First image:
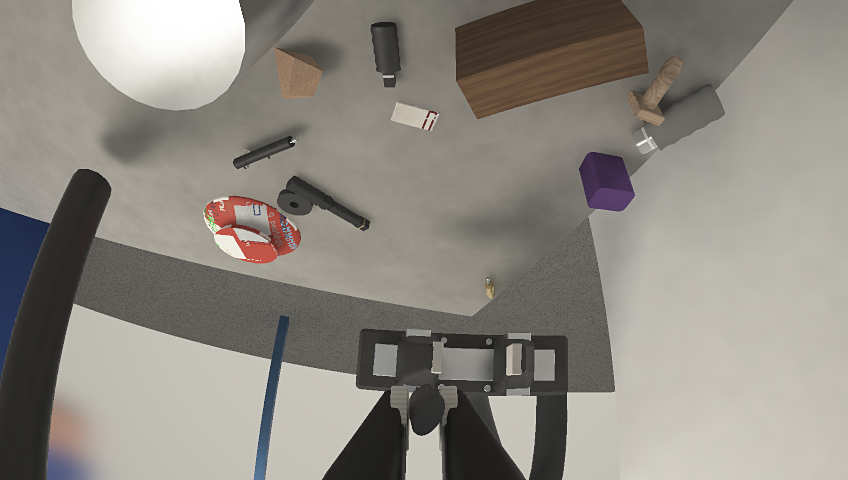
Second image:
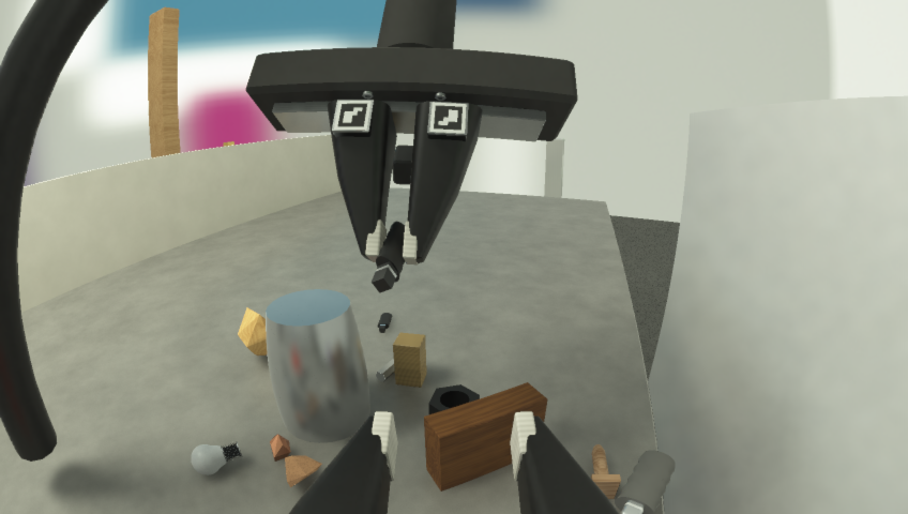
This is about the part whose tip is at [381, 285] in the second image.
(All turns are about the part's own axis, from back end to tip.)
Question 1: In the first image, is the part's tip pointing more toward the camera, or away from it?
Away
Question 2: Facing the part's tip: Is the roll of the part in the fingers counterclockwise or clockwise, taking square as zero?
Counterclockwise
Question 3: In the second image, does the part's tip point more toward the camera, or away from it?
Toward
